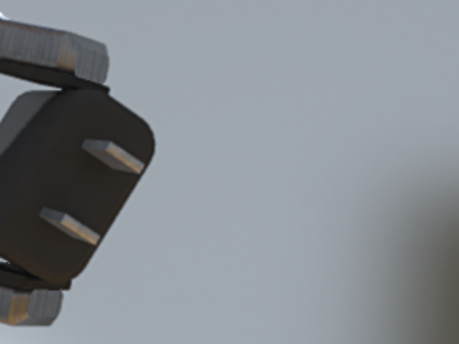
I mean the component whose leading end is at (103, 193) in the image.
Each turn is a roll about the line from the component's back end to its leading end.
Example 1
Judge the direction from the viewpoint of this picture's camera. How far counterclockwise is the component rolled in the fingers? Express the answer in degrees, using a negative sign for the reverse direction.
-21
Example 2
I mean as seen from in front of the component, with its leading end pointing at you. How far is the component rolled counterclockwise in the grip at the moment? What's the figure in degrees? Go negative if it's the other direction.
-21
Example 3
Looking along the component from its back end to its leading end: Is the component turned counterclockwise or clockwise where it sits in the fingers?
counterclockwise
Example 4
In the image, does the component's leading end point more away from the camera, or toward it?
toward
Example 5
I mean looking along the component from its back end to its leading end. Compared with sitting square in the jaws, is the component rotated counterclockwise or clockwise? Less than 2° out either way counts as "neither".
counterclockwise
